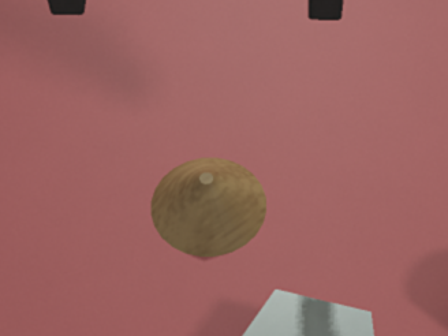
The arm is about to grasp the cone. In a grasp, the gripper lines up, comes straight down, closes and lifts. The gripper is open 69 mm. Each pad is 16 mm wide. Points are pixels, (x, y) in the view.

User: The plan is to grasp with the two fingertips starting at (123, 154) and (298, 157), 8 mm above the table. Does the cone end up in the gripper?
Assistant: No
